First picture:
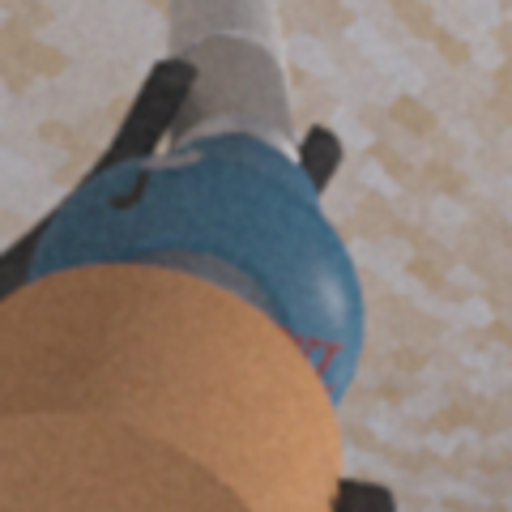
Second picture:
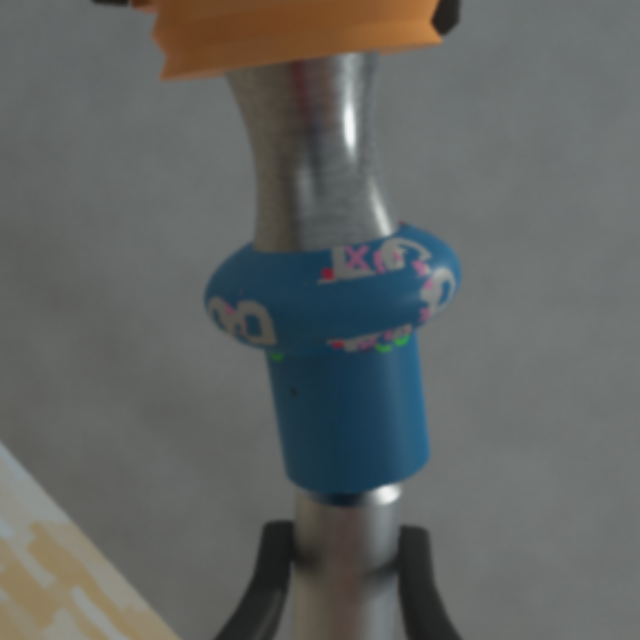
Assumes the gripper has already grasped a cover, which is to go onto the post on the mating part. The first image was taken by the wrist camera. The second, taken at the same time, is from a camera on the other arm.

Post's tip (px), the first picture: [233, 182]
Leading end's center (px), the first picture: [232, 218]
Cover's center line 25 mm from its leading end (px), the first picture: [203, 290]
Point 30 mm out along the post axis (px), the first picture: [240, 272]
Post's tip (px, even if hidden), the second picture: [348, 475]
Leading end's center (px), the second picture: [357, 461]
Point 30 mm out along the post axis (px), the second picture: [355, 315]
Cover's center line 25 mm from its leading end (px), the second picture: [338, 327]
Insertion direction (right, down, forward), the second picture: [-0.05, 0.96, 0.27]
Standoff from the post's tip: 0.43 cm
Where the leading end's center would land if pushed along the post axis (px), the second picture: [356, 483]
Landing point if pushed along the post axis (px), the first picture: [231, 206]

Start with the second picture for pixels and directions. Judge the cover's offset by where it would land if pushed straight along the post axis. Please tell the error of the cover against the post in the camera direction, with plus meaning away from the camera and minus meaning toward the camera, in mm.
-3.6 mm

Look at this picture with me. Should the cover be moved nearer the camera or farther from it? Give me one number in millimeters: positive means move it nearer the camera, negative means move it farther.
-3.6 mm

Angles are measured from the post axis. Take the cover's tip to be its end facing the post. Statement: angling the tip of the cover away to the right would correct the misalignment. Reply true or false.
false

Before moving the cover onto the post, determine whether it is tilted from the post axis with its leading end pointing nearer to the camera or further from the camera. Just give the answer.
Further

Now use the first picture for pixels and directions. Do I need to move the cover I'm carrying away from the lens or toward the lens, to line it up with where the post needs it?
I need to move it toward the lens.

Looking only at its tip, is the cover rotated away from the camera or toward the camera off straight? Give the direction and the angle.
Away from the camera, 3°
